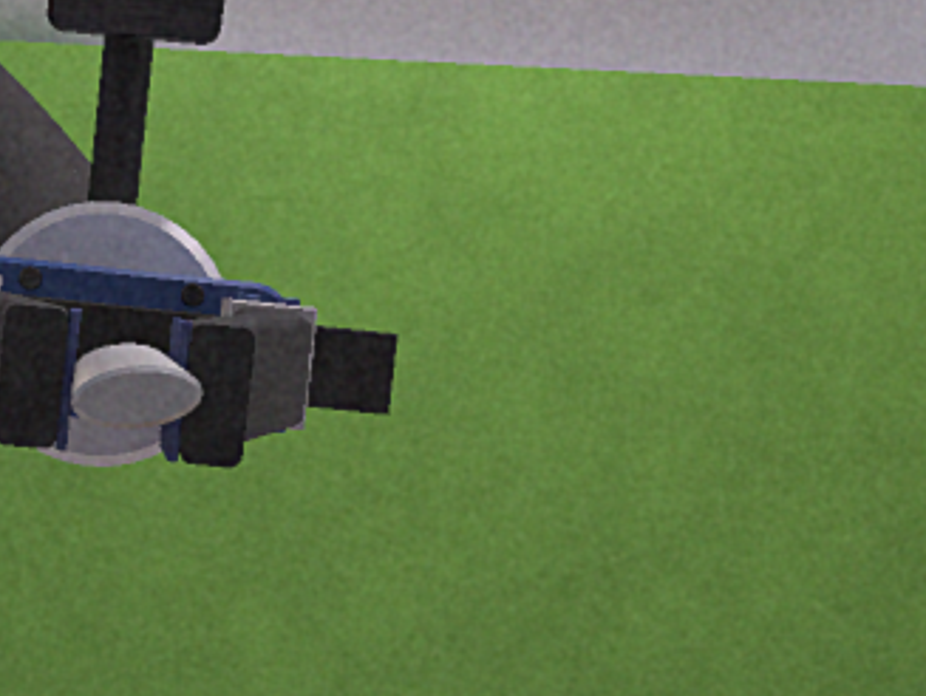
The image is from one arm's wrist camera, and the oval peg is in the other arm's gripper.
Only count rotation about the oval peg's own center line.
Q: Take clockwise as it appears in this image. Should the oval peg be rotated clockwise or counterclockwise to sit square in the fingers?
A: clockwise
